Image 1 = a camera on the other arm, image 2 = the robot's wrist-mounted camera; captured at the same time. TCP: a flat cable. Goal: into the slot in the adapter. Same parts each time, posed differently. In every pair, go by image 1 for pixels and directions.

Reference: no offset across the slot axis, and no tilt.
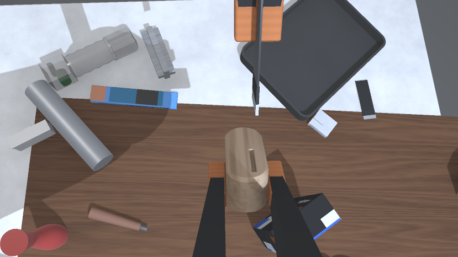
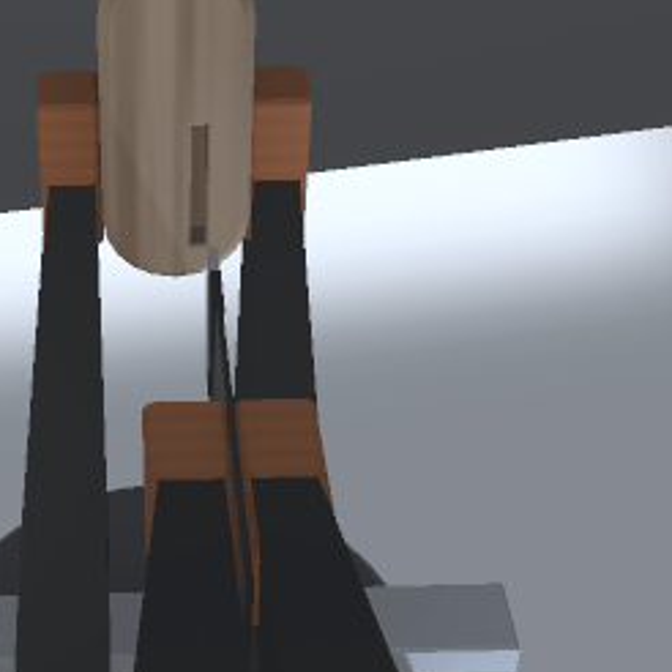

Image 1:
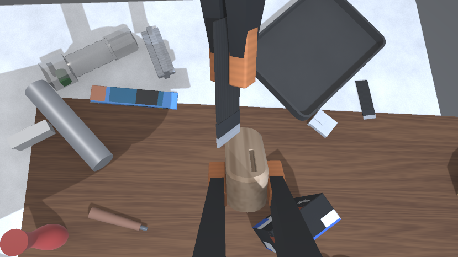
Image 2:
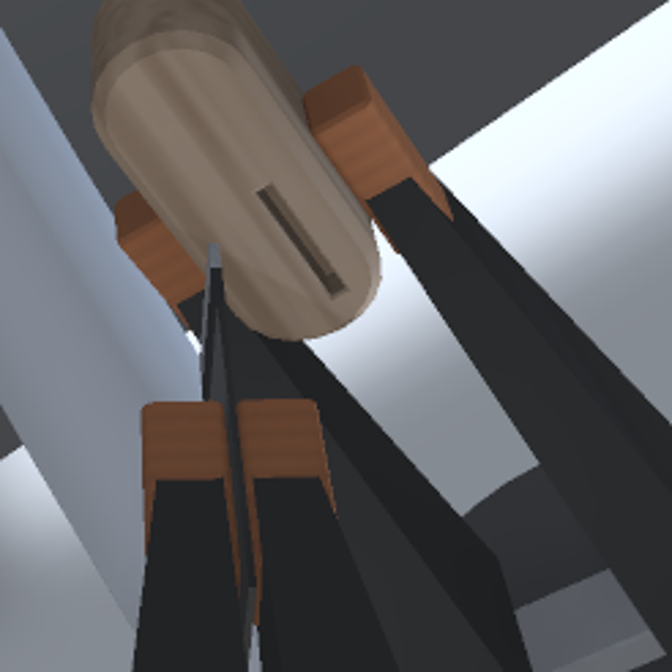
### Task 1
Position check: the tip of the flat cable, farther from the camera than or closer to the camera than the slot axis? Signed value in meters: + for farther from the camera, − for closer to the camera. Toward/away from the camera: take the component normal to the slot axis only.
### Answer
0.0030
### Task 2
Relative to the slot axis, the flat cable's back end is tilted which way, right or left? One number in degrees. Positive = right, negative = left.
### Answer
0
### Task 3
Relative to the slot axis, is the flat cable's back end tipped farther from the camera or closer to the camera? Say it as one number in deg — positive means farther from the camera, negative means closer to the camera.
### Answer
-1
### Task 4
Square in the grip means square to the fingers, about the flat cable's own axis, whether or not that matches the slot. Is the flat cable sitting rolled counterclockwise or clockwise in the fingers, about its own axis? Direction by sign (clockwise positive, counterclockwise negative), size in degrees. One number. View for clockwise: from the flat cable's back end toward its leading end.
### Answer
3

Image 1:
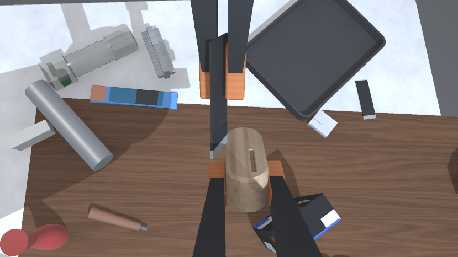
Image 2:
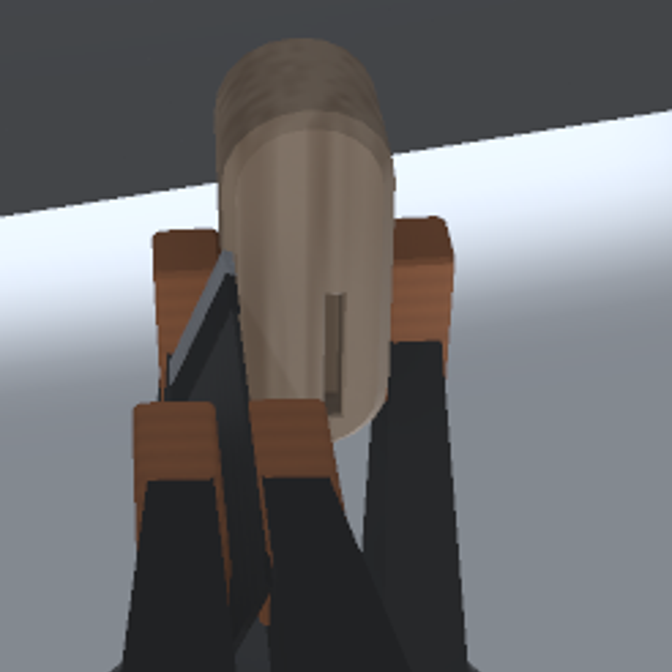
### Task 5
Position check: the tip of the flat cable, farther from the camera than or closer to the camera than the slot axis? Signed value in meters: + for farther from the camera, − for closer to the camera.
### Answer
0.0064
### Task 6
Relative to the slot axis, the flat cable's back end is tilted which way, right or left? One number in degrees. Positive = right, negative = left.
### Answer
1
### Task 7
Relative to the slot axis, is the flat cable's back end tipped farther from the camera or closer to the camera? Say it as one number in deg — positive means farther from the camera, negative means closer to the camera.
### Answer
1
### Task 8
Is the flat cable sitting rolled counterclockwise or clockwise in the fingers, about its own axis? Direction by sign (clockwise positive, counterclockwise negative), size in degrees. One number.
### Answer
21

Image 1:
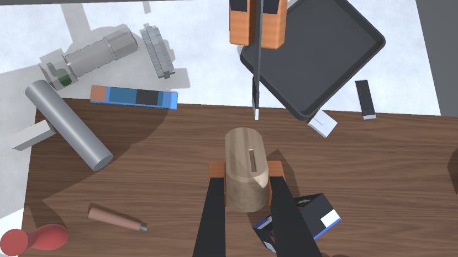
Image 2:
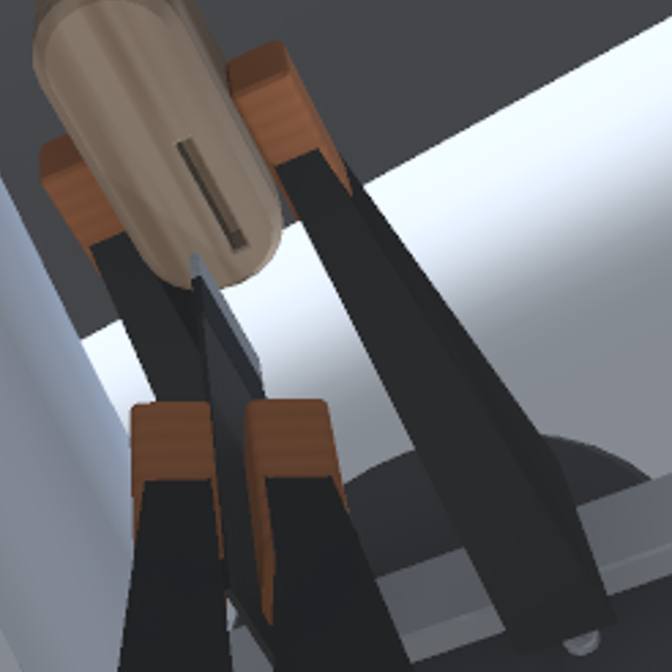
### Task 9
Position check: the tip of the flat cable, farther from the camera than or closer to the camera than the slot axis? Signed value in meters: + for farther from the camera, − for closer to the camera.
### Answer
0.0002
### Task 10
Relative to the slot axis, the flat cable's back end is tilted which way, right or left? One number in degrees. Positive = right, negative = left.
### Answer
0
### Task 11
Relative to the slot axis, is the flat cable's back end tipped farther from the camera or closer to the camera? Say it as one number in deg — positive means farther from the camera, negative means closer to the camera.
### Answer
0
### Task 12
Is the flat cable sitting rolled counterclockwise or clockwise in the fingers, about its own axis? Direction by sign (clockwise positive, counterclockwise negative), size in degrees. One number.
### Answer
-25

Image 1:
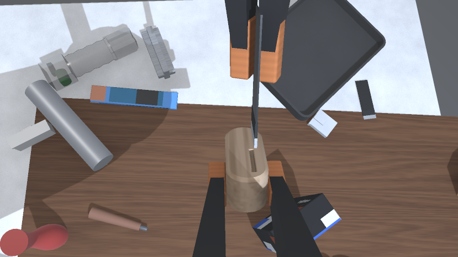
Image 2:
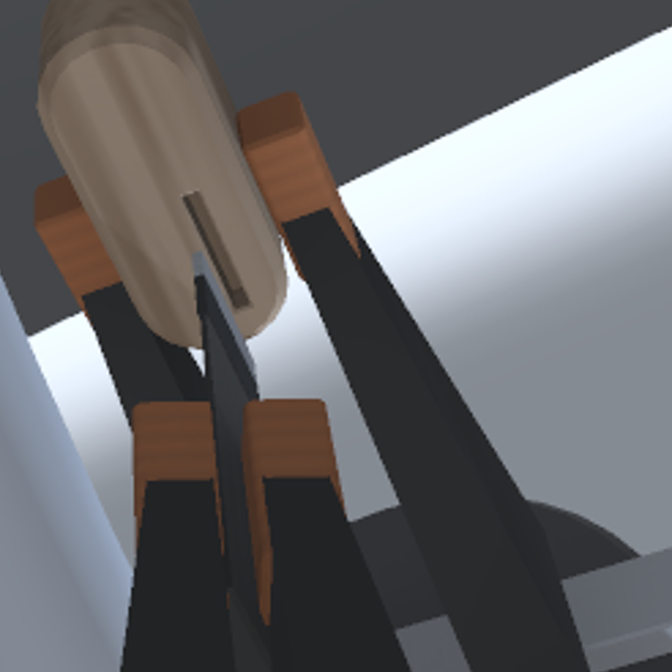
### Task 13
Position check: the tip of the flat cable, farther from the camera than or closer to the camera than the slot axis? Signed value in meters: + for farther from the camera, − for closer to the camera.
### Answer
0.0001
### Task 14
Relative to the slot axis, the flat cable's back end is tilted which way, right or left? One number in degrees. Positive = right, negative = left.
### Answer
0
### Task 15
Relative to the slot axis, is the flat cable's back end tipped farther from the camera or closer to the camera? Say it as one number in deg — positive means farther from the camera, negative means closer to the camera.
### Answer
0
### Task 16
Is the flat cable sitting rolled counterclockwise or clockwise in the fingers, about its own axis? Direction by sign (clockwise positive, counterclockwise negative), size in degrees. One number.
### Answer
-22

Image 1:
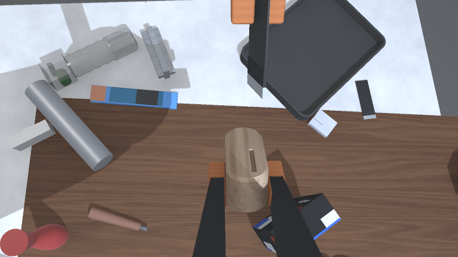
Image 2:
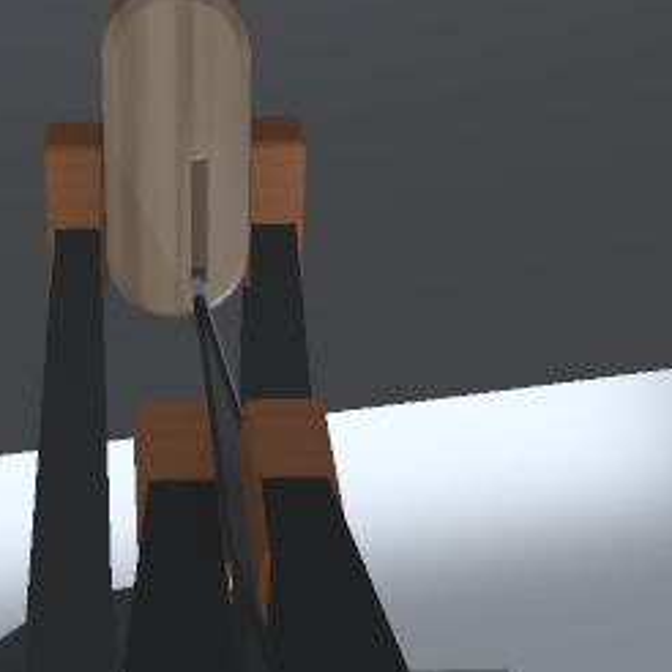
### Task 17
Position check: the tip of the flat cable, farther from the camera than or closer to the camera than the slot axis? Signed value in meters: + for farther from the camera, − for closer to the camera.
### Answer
0.0000
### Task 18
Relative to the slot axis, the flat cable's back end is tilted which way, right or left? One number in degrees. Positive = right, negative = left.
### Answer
0
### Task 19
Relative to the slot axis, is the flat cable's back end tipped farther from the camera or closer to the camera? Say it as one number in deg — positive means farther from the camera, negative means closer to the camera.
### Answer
0
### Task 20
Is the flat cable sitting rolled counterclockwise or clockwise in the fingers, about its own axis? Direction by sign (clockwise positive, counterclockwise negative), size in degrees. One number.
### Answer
-16
